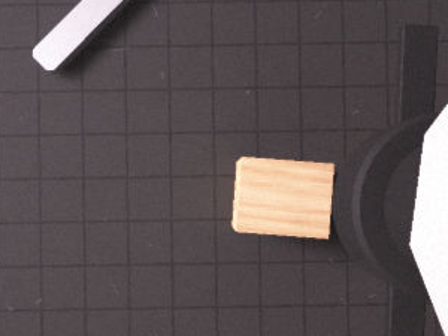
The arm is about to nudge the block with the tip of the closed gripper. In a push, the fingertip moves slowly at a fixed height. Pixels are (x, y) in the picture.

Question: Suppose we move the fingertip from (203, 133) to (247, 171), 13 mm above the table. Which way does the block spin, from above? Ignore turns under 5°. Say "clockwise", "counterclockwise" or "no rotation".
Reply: no rotation
